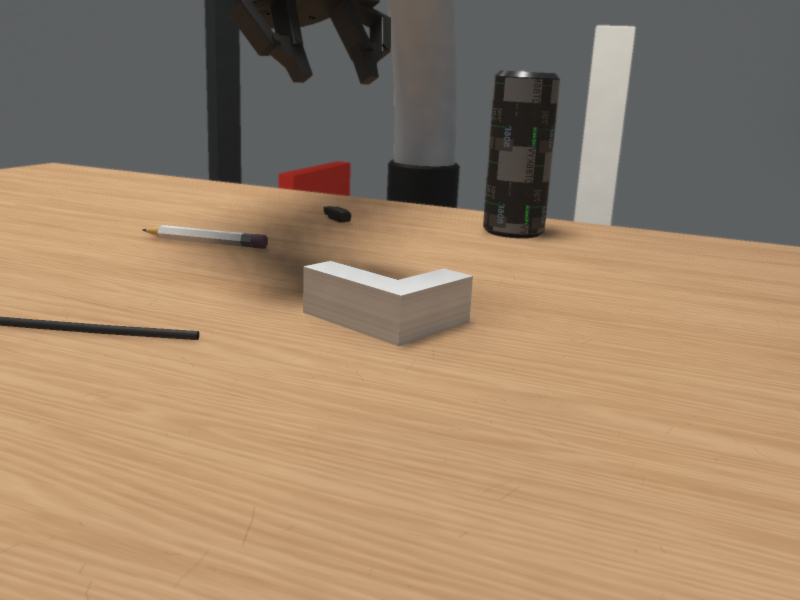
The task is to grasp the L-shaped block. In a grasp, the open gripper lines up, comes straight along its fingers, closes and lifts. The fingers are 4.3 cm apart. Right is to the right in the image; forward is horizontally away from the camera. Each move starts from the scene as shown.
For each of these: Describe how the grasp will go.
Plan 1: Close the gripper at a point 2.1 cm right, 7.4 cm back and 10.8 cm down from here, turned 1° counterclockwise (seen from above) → It's held firmly, and lifts cleanly.
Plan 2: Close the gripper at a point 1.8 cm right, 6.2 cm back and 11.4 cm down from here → It's held firmly, and lifts cleanly.
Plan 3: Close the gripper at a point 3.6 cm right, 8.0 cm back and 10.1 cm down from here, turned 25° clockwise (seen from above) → A finger hits the L-shaped block on the way in.
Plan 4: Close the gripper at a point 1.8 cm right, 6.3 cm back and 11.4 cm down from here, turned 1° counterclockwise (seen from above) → It's held firmly, and lifts cleanly.
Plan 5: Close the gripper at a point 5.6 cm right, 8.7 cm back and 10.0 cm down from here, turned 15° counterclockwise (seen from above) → A finger hits the L-shaped block on the way in.
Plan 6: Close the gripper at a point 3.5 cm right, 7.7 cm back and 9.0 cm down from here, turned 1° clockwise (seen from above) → The fingers miss it, and close on air.
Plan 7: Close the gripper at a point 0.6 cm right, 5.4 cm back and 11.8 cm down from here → It's held firmly, and lifts cleanly.
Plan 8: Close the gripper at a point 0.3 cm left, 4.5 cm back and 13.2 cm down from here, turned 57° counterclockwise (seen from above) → A finger hits the table on the way in.
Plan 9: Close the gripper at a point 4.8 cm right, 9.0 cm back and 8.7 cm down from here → The fingers miss it, and close on air.
